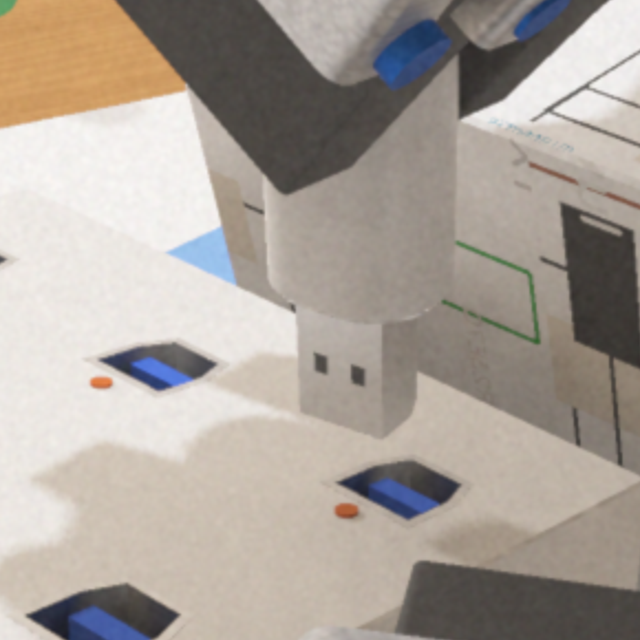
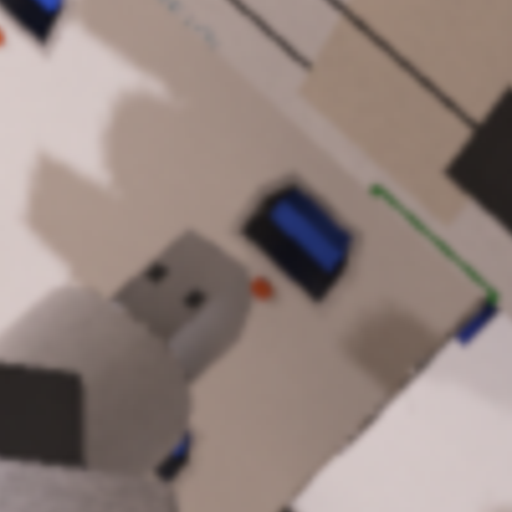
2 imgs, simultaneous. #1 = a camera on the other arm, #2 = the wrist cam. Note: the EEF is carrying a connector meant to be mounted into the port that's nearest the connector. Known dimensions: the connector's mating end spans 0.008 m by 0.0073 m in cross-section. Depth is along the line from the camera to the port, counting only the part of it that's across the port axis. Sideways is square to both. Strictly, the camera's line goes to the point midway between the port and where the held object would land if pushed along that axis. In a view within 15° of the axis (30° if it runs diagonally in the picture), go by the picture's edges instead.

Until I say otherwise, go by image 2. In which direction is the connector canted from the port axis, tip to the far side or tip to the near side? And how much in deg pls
5 degrees to the near side

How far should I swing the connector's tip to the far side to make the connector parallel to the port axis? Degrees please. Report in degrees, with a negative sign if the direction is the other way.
5

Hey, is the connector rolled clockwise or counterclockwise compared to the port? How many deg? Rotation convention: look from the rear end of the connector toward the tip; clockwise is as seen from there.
13 degrees counterclockwise

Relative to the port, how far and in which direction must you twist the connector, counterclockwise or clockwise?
Twist it 13° clockwise.

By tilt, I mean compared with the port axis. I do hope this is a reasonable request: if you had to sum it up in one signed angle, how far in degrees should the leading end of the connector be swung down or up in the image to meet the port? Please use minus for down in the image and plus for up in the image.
-2°

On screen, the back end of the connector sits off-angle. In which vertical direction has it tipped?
Down

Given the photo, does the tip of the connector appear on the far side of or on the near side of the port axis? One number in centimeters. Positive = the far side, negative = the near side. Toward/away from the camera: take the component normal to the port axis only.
0.27
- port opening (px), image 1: [404, 486]
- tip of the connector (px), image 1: [365, 409]
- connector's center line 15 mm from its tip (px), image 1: [362, 251]
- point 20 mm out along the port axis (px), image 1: [414, 276]
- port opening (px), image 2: [300, 239]
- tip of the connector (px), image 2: [211, 276]
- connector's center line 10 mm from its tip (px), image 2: [132, 349]
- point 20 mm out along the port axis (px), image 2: [151, 367]
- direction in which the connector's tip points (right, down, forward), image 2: [0.60, -0.50, 0.63]
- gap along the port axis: 0.74 cm
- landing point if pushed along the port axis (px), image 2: [263, 233]
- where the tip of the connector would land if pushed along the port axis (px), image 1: [362, 484]
